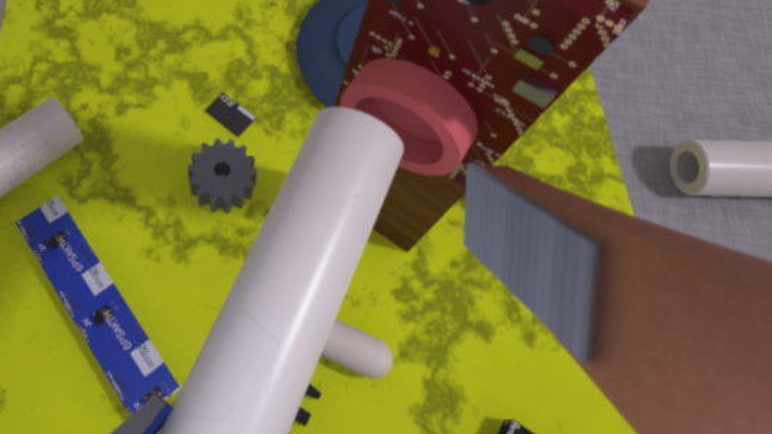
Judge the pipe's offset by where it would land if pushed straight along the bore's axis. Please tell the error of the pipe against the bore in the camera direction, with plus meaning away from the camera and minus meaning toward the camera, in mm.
-5.5 mm
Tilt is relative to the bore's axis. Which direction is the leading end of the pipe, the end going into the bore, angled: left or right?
left
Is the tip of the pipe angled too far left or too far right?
Too far left
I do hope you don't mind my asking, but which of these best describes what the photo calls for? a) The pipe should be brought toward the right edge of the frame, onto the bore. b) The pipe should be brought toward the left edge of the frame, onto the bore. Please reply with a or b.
a
